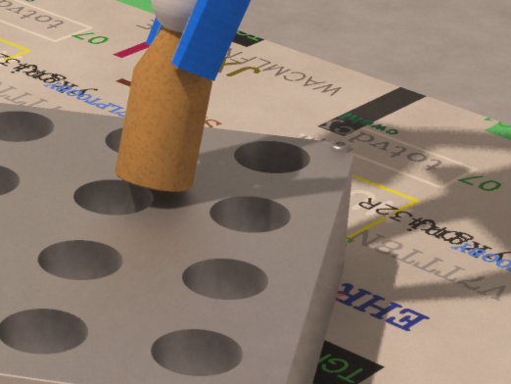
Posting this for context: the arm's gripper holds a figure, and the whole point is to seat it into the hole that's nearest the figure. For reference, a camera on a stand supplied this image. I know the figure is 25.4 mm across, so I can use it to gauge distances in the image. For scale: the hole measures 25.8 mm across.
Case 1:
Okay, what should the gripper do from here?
Tilt the figure's back end 8 degrees left and 12 degrees toward the camera, pivoting on its bottom. Move the figure 0.0127 m left and 0.0042 m toward the camera. Then guide it straight in.
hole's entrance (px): [113, 197]
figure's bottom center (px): [153, 180]
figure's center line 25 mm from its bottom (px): [167, 104]
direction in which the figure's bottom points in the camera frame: [-0.18, 0.93, 0.32]
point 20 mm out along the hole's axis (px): [115, 140]
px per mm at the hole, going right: 3.1
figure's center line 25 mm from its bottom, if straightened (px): [156, 108]
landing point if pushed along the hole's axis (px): [153, 192]
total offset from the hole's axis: 0.0134 m
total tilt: 15 degrees
